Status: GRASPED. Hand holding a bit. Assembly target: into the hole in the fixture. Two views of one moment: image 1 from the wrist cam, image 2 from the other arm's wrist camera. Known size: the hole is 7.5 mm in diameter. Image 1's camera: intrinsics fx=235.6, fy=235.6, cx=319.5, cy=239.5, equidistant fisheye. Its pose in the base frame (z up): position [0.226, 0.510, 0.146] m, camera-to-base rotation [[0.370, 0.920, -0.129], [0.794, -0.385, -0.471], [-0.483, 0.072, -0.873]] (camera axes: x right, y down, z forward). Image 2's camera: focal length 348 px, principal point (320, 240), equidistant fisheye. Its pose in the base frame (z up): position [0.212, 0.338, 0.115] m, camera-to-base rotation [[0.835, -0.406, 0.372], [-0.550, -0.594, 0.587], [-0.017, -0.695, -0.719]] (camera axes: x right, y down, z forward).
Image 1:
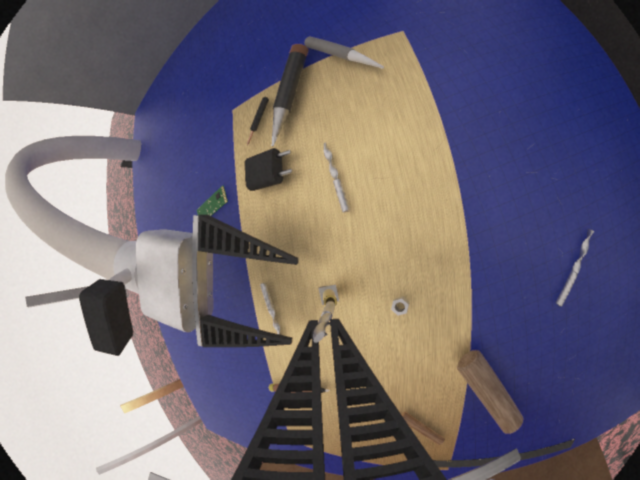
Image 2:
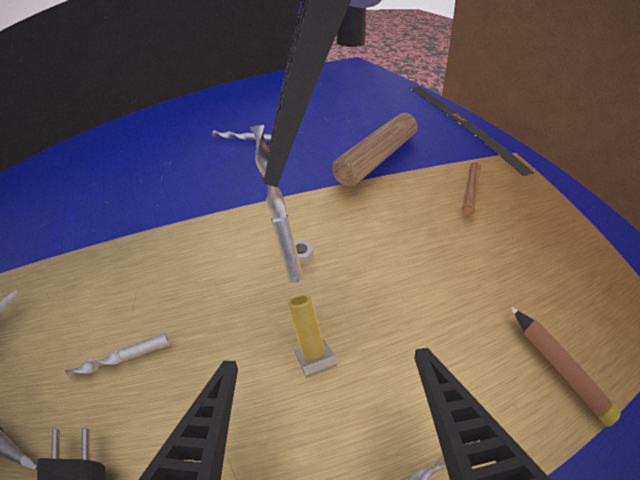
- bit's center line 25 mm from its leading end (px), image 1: (327, 314)
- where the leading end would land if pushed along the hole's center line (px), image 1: (329, 302)
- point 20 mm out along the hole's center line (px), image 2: (288, 257)

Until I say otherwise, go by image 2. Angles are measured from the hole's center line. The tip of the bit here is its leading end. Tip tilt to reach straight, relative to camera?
7° toward the camera.

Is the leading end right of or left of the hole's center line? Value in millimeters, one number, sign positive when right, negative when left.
0.6

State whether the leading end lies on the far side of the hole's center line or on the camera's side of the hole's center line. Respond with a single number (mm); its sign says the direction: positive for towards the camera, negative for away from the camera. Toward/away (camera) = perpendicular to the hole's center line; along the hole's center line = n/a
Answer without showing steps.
0.4
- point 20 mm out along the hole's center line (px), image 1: (331, 308)
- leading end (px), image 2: (295, 279)
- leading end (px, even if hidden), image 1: (330, 305)
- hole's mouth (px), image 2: (299, 300)
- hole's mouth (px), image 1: (330, 301)
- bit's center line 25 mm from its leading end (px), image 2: (281, 225)
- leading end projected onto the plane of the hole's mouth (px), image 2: (300, 300)
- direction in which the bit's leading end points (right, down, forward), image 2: [0.19, 0.89, 0.42]
